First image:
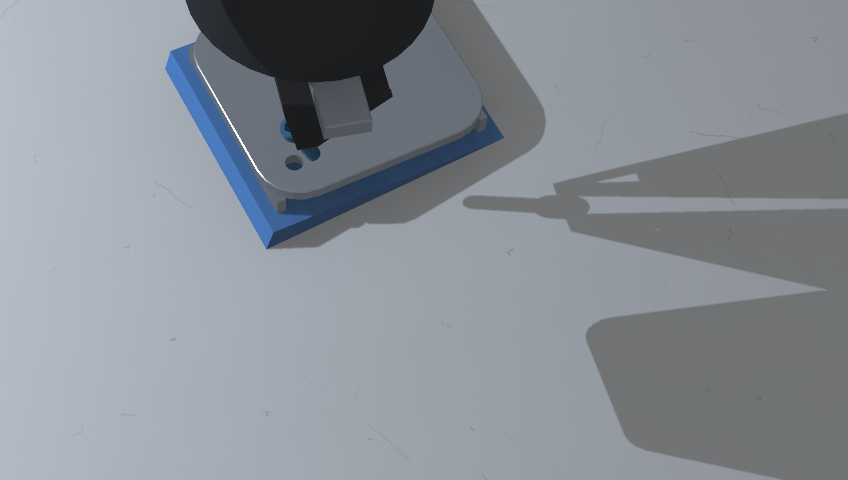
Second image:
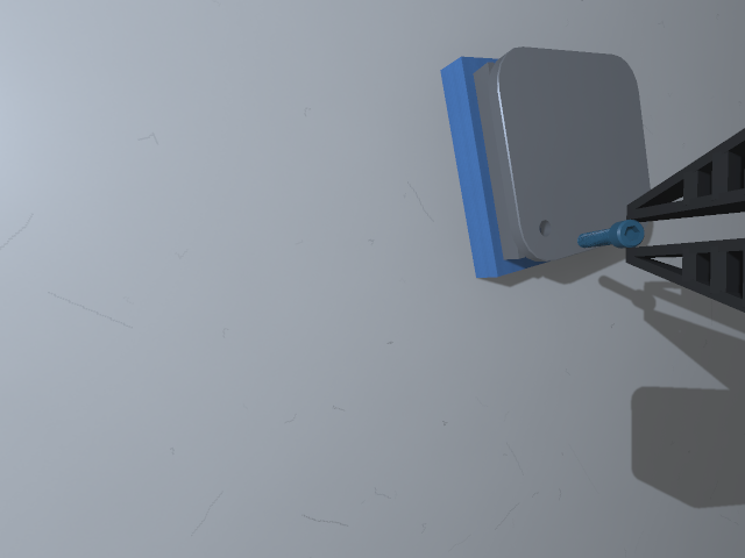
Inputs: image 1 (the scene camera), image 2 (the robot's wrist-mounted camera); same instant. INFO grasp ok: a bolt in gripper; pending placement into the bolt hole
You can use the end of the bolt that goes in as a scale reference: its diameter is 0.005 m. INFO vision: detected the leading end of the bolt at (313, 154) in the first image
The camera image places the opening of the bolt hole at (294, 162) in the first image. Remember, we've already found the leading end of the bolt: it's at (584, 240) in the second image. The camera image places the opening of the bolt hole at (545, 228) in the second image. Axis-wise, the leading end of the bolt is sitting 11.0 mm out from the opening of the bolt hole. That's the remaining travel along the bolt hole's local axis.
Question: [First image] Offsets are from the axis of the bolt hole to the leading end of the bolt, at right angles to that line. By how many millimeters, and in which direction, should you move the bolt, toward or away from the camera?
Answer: 3.6 mm away from the camera
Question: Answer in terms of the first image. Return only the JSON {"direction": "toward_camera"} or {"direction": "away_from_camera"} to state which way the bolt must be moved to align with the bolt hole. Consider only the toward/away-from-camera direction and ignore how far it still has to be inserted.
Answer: {"direction": "away_from_camera"}
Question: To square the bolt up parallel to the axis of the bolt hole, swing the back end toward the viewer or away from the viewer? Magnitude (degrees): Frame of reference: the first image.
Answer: Away, 7°
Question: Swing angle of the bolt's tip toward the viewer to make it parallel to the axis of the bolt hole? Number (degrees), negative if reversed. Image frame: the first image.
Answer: 7
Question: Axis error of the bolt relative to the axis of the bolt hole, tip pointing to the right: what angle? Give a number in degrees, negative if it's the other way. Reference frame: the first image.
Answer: 22
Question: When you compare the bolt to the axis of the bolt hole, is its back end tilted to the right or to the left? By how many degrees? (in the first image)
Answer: Left, 22°
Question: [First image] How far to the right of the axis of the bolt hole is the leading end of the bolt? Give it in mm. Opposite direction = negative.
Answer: 6.0
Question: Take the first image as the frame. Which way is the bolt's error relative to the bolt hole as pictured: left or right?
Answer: Right
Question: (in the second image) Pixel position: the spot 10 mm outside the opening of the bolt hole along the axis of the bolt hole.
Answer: (571, 224)
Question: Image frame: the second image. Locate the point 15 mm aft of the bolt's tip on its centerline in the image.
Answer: (617, 235)
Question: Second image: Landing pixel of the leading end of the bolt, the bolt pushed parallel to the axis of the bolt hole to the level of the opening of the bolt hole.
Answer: (554, 243)
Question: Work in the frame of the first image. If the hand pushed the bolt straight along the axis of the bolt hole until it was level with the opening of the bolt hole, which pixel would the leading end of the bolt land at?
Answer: (312, 173)
